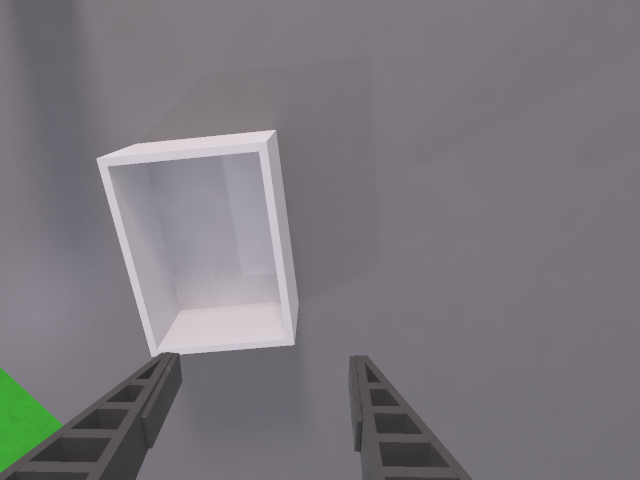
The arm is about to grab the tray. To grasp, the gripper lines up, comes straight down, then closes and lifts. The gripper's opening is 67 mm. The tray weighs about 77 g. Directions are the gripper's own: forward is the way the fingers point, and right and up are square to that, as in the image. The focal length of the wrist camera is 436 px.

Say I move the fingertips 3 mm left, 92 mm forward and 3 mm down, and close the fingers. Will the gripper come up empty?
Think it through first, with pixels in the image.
Open fingertips: (222, 276) and (334, 277)
Their height above the table: 8 mm
Way in: clear.
The fingers overlap it by 38 mm from their tips.
Width at the pads: 4 mm
Once gripped, the pads press on it head-on.
Weight: about 77 g
Center of mass: (216, 239), 49 mm horizontally from the middle of where it's gripped
The pads can hold that.
Answer: No

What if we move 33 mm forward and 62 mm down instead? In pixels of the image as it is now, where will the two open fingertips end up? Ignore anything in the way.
(211, 426) and (340, 428)

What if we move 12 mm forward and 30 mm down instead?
(195, 405) and (344, 407)

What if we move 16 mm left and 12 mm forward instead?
(151, 348) and (309, 351)
